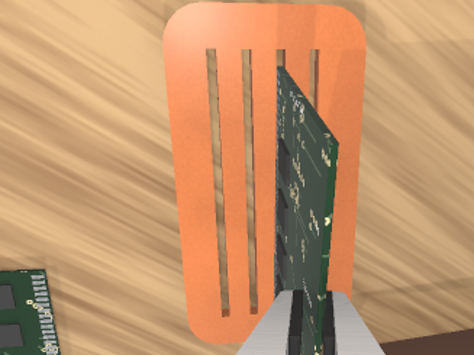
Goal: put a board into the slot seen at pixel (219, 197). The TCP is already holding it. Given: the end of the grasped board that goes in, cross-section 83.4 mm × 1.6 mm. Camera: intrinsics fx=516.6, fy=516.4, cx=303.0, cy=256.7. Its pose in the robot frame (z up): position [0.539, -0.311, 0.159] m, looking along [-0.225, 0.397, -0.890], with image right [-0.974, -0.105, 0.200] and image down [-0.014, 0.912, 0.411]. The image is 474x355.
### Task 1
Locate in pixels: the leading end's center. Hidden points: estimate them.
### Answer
(277, 211)

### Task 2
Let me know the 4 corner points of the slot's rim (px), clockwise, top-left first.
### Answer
(205, 52), (216, 52), (229, 314), (221, 314)

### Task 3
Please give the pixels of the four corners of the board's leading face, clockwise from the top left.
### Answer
(276, 73), (283, 73), (277, 315), (273, 316)

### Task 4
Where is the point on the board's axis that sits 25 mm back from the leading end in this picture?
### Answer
(293, 256)

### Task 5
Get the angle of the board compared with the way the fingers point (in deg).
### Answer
17.4

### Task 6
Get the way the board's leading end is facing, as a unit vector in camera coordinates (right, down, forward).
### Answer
[-0.20, -0.54, 0.82]

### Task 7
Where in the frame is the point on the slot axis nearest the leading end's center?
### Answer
(221, 207)

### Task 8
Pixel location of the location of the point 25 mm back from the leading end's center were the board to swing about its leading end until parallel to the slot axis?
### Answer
(292, 244)

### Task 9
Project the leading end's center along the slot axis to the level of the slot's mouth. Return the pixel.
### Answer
(272, 201)

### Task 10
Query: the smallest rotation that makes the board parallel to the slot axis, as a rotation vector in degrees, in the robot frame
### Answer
[8, 1, 0]

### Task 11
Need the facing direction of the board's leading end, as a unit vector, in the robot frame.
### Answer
[0.02, -0.14, -0.99]

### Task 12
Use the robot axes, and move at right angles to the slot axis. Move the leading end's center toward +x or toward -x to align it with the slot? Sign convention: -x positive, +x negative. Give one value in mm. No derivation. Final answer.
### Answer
-17

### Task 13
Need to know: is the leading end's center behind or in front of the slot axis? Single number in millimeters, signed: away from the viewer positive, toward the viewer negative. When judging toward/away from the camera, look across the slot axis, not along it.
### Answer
+7

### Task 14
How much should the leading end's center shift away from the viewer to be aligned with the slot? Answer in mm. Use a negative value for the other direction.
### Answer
-7

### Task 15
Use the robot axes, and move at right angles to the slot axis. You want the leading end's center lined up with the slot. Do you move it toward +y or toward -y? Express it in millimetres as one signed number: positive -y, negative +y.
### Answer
+1

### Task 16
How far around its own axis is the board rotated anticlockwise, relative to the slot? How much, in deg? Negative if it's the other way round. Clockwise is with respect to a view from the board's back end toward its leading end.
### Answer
0.0

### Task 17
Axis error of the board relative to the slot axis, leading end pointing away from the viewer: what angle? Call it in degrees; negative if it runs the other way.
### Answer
-8.1

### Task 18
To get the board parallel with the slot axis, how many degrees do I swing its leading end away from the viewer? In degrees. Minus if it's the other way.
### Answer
+8.1

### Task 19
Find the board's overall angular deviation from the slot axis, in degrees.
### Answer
8.4
